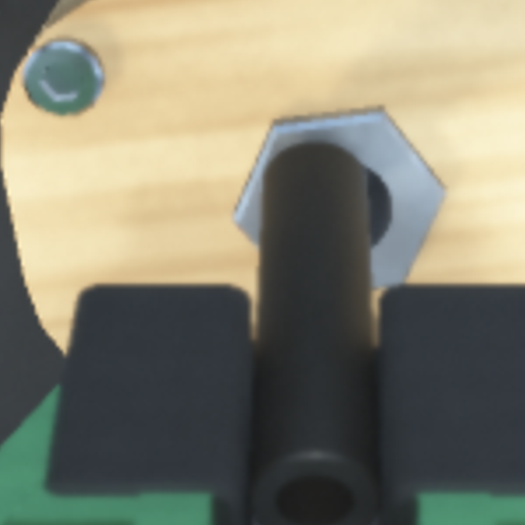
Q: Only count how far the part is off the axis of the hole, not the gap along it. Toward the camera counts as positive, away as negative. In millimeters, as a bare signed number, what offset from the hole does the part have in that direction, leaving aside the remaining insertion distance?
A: 3.1

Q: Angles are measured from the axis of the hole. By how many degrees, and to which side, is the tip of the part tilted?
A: 2.0° to the right

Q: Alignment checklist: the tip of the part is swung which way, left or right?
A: right

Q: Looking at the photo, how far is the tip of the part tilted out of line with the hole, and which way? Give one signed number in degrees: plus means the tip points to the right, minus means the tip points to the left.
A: 2.0°

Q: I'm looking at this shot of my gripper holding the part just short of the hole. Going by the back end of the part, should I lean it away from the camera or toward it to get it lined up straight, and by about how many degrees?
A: Toward the camera, 17.2°

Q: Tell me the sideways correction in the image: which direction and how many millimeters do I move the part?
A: Right, 1.6 mm
